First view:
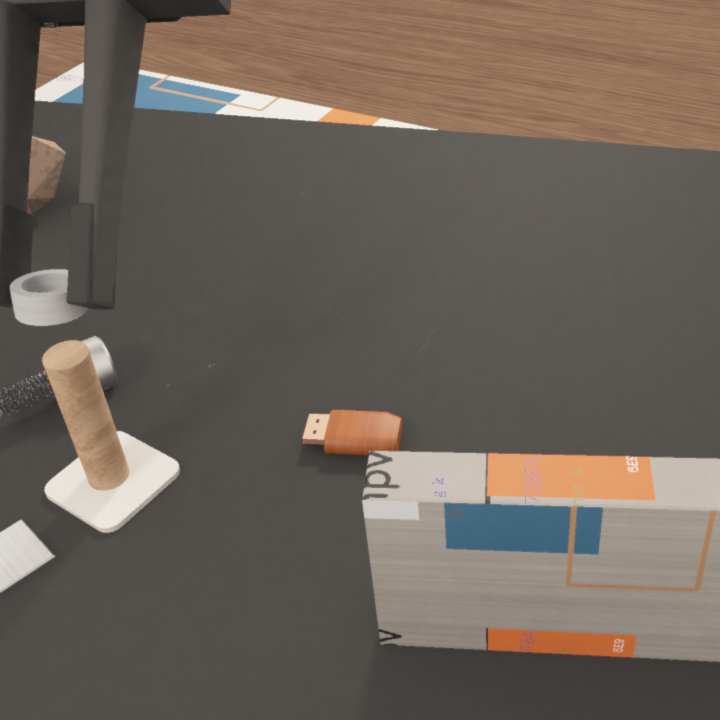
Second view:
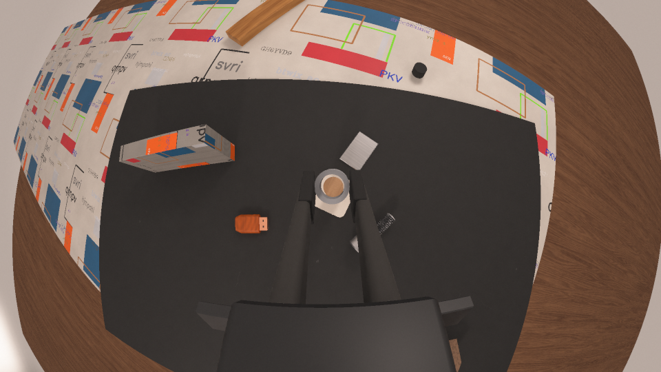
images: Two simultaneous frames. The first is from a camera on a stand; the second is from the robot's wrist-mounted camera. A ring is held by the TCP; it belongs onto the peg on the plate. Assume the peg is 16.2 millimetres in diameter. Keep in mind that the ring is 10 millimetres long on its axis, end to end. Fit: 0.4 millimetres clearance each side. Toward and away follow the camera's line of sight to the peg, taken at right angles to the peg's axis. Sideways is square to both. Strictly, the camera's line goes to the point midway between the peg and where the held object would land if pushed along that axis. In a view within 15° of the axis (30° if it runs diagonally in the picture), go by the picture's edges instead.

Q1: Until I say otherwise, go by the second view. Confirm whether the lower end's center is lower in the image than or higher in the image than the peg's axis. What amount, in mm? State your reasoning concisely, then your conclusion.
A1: Lower end at (332, 185), peg at (333, 186)
Gap along the axis ≈ 18.2 mm
Pushed straight on, it lands at (333, 188)
Its miss has a component of 1.7 px toward the bottom of the picture
Scale that way ≈ 1.24 px/mm
Offset = 1.7 / 1.24 = 1.4 mm
Final answer: 1.4 mm lower

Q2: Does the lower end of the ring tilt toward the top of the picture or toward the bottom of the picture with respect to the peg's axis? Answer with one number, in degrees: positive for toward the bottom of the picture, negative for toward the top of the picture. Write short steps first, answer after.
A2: Lower end at (332, 185)
10 mm back along its center line: (331, 186)
If it were straight, that would be at (332, 183)
The difference has a component of 3.4 px toward the bottom of the picture
At about 1.46 px/mm, that's 3.4 / 1.46 = 2.3 mm
Its rear end leans asin(2.3 / 10) = 13° that way, so its lower end points toward the top of the picture
Final answer: -13
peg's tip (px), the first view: (65, 355)
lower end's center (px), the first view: (52, 311)
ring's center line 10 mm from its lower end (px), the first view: (47, 283)
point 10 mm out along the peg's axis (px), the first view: (57, 332)
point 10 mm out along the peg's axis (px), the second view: (332, 185)
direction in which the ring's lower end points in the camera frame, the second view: [0.07, -0.09, 0.99]
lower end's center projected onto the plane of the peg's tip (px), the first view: (66, 352)
